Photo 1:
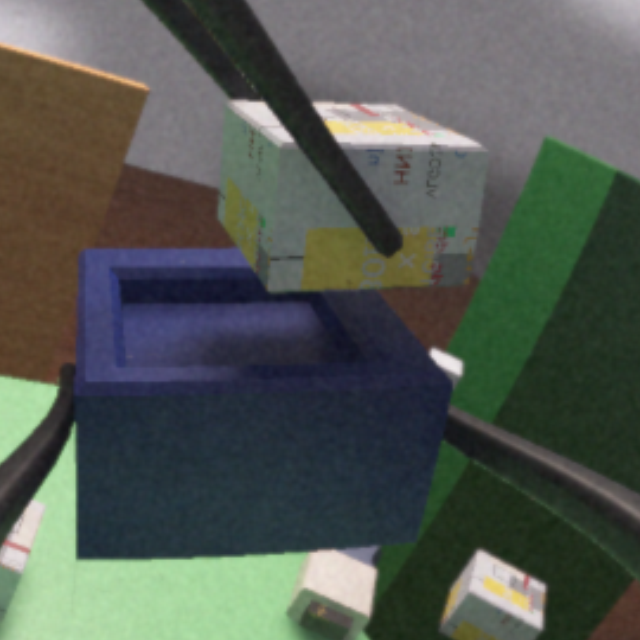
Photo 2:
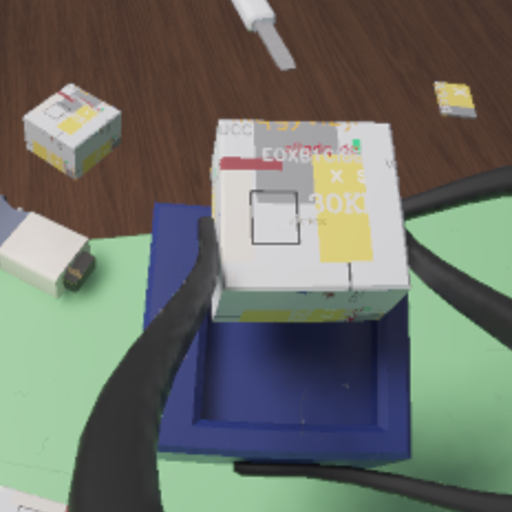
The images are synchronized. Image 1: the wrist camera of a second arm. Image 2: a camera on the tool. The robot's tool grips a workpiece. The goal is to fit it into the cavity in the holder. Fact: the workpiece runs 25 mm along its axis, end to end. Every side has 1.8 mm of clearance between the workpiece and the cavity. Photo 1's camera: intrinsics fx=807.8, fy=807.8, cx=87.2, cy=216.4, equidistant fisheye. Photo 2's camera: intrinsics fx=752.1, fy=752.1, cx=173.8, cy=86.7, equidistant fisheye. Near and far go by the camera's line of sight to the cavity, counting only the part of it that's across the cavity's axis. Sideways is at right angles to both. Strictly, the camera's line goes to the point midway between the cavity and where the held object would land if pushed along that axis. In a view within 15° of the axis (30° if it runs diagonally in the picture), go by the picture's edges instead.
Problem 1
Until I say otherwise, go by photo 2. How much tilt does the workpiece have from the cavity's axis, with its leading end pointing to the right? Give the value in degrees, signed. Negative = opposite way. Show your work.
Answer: Leading end at (292, 244)
20 mm back along its center line: (308, 211)
If it were straight, that would be at (307, 212)
The difference has a component of 0.6 px to the right
At about 4.73 px/mm, that's 0.6 / 4.73 = 0.1 mm
Its tail end leans asin(0.1 / 20) = 0° that way
Final answer: 0

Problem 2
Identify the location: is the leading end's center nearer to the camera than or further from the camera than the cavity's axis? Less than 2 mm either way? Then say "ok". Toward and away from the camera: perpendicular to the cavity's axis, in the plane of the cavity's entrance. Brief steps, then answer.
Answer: Photo 2: leading end at (292, 244), cavity at (294, 336)
Photo 1: leading end at (335, 252), cavity at (233, 309)
Let g be the gap along the axis, d the offset away from photo 2's camera, and s the offset to the right in photo 2
s ≈ -11.3 mm
In photo 2 it looks 17.2 mm out along the axis: 0.27 g + 0.96 d + 0.11 s = 17.2
In photo 1 it looks 12.0 mm out along the axis: 0.92 g - 0.11 d - 0.38 s = 12.0
Solving: g = 10.3 mm, d = 16.3 mm
Final answer: further

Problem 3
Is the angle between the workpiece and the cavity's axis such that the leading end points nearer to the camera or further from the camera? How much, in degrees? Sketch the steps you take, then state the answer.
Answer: Leading end at (292, 244)
20 mm back along its center line: (308, 211)
If it were straight, that would be at (307, 212)
The difference has a component of 1.7 px further from the camera
At about 4.35 px/mm, that's 1.7 / 4.35 = 0.4 mm
Its tail end leans asin(0.4 / 20) = 1° that way, so its leading end points nearer to the camera
Final answer: nearer, 1°

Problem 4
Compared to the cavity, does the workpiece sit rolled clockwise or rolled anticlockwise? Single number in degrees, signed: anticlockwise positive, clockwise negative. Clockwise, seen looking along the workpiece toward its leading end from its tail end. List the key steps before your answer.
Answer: Across its leading end, its midline runs from (215, 243) to (367, 243)
Matched to the cavity, that would run from (215, 239) to (368, 248)
So it's rolled about 4° anticlockwise
Final answer: 4
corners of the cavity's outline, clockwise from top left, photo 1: (118, 270), (311, 268), (372, 355), (127, 361)
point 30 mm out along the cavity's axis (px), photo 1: (242, 152)
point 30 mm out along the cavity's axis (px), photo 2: (318, 303)
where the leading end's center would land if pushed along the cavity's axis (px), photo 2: (286, 258)
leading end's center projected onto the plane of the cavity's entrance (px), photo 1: (329, 302)
